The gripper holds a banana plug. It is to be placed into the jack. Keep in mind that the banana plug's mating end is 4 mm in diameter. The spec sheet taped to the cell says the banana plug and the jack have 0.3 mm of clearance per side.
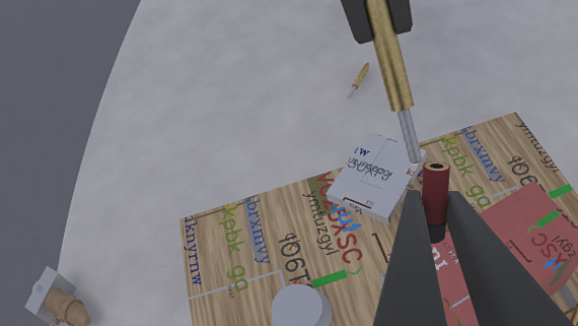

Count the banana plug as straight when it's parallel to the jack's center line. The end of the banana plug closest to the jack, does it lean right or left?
It leans right.
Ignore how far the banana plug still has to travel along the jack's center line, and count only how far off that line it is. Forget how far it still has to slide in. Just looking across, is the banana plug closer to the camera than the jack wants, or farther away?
closer
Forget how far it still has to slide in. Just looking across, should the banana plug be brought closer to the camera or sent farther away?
farther away
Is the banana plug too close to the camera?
Yes.
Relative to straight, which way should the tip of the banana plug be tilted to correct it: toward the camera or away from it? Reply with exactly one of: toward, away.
toward
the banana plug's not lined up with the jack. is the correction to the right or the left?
to the right
